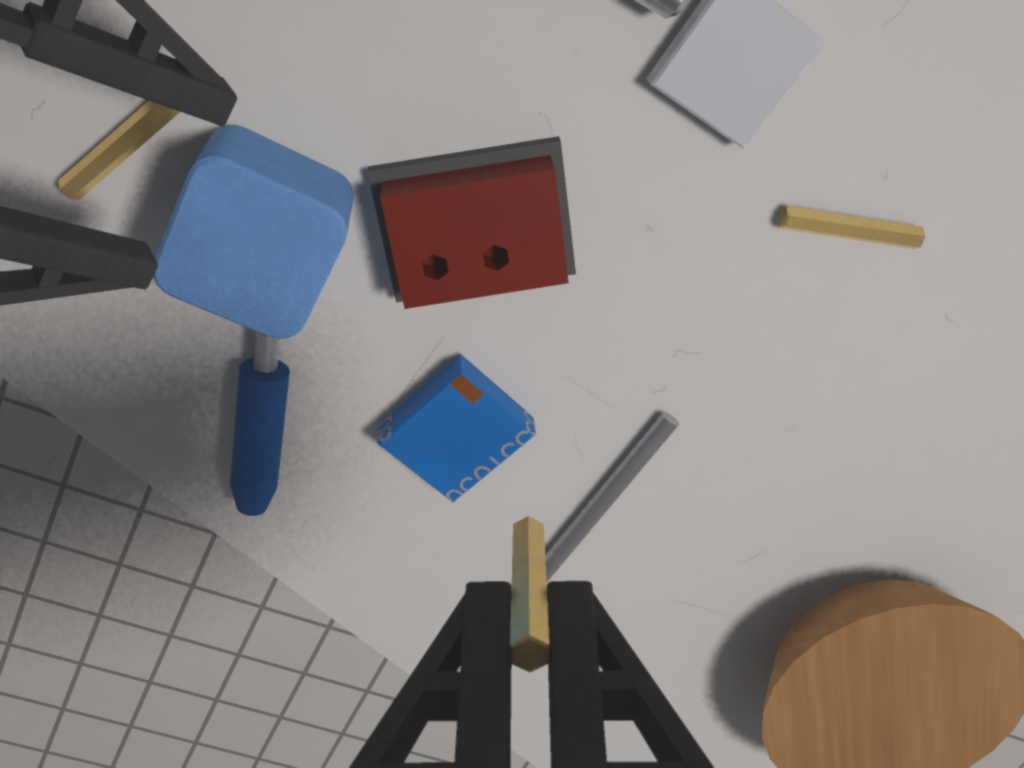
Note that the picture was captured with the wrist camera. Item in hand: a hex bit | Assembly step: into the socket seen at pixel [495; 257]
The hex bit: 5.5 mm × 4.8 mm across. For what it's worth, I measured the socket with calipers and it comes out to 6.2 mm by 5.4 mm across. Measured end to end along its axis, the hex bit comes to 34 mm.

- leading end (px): (528, 530)
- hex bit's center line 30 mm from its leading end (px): (529, 638)
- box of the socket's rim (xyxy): [482, 245, 508, 270]
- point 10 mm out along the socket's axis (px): (498, 277)
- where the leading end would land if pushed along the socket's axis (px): (497, 310)
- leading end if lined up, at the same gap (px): (527, 464)

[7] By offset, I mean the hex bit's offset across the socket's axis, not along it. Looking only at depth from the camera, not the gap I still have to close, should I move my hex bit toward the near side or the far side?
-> Toward the near side.

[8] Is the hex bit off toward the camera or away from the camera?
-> away from the camera

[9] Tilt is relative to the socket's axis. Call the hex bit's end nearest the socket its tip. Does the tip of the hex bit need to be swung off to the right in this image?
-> No.

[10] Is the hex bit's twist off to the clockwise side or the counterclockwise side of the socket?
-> clockwise

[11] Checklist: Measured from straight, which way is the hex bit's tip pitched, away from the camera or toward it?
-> The tip is pitched 12.4° away from the camera.

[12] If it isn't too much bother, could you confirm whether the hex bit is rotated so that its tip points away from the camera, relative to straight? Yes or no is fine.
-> Yes
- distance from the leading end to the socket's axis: 13 mm
